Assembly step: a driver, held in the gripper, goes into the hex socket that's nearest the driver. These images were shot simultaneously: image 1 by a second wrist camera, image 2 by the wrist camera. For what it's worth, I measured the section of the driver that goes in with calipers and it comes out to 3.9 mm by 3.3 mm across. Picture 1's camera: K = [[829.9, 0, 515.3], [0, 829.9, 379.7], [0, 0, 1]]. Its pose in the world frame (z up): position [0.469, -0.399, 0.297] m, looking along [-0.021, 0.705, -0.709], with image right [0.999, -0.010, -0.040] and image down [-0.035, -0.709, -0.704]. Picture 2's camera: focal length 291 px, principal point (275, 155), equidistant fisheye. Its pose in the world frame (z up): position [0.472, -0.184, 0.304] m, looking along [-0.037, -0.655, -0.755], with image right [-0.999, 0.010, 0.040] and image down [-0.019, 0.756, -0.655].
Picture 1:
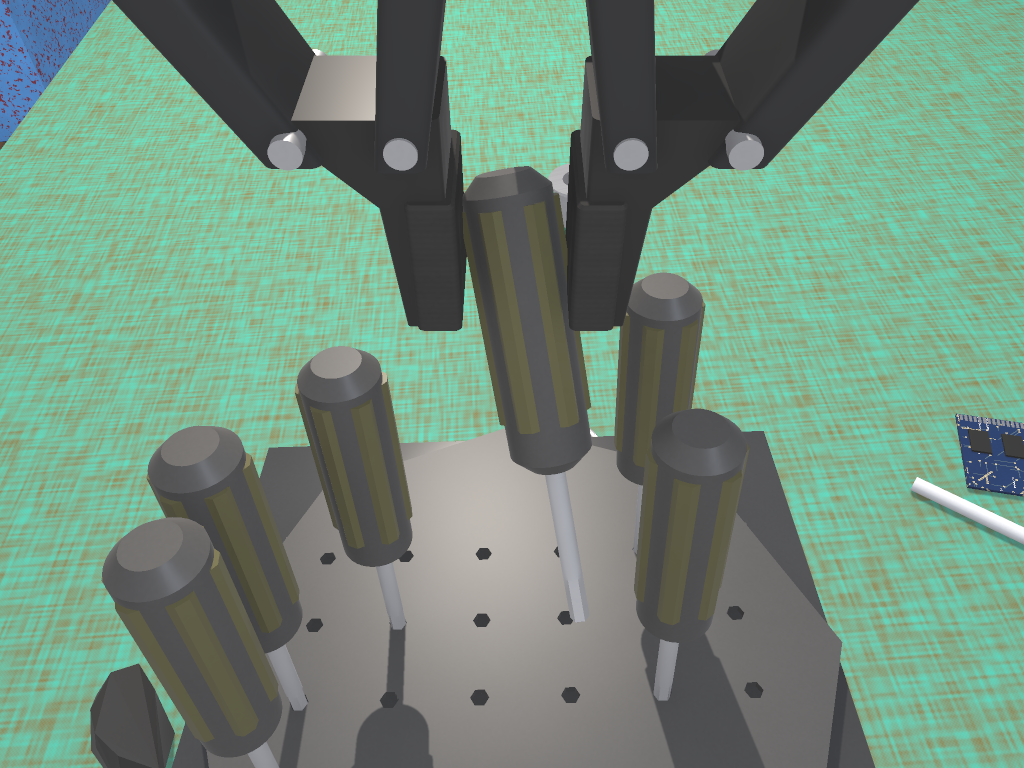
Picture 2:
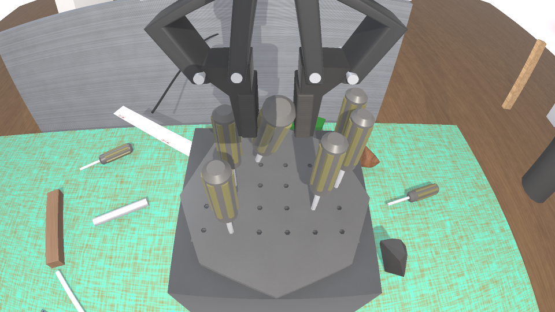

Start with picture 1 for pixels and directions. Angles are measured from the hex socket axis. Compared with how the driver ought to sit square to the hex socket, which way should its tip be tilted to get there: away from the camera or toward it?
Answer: Away from the camera
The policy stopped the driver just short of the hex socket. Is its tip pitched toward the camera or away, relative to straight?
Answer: Its tip is pitched toward the camera.
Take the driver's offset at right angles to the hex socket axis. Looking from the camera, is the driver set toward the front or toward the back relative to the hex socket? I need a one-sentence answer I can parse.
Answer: It is set toward the front.
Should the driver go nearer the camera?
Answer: No
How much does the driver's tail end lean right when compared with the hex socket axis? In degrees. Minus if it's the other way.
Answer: -8.8
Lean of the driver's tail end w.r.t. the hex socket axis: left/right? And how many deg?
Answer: 8.8° left
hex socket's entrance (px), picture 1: (570, 695)
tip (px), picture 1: (580, 617)
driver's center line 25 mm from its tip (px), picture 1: (561, 507)
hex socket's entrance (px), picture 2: (260, 185)
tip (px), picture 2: (257, 160)
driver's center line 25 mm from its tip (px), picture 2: (262, 149)
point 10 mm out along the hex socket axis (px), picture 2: (260, 178)
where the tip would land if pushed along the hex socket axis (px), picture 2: (258, 183)
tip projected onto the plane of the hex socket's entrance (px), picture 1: (578, 700)
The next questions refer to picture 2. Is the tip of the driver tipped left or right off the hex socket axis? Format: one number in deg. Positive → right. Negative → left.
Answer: -6.7
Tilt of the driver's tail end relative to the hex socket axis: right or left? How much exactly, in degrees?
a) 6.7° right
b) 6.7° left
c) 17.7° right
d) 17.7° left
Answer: a
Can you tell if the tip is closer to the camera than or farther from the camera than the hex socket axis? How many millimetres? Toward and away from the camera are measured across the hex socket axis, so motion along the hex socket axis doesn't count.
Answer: 1.3 mm farther
